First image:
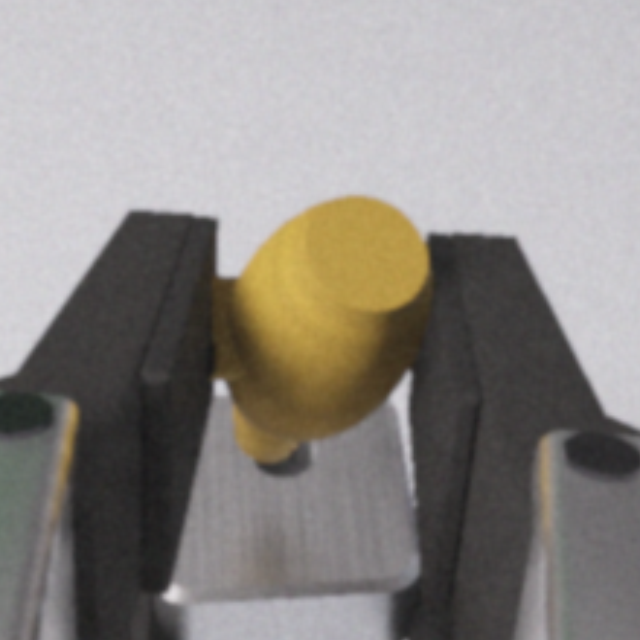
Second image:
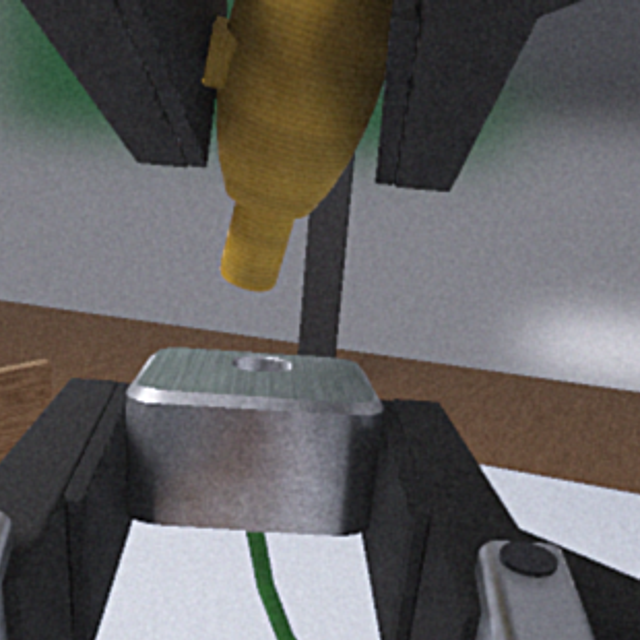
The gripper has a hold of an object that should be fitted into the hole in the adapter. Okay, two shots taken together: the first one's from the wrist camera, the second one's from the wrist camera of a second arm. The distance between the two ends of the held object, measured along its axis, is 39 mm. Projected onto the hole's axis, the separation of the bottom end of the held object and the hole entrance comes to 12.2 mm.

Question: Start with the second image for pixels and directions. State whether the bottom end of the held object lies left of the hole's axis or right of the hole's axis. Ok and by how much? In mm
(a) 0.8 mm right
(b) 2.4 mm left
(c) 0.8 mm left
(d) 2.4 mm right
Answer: b

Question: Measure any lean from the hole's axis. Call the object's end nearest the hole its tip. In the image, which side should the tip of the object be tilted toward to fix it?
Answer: Right

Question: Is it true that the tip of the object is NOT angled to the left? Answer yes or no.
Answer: no

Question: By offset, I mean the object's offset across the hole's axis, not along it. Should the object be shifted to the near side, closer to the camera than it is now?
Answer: No

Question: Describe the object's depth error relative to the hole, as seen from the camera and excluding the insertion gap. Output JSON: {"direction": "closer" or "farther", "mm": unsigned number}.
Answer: {"direction": "closer", "mm": 6.5}

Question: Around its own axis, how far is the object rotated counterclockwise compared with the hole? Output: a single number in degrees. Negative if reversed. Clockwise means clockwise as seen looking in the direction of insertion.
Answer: +2.8

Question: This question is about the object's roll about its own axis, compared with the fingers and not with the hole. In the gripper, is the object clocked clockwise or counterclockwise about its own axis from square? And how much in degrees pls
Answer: counterclockwise, 8.6 deg

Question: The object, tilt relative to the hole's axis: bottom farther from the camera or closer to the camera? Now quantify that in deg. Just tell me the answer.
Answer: farther, 18.9 deg

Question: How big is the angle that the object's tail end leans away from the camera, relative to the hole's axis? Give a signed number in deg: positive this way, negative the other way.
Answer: -18.9
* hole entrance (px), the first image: [282, 442]
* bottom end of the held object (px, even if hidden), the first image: [264, 422]
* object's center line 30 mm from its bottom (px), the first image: [337, 300]
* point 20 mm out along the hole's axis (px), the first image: [283, 327]
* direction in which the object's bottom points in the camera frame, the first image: [-0.25, 0.40, 0.88]
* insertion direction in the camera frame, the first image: [-0.03, 0.67, 0.74]
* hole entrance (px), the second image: [261, 363]
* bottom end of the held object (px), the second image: [247, 274]
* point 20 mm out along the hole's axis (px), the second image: [271, 206]
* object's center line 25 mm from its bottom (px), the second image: [306, 53]
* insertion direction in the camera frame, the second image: [-0.07, 0.94, 0.34]
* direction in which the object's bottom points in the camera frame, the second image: [-0.26, 0.75, 0.61]
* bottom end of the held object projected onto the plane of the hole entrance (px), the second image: [242, 372]
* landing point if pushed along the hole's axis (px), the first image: [265, 488]
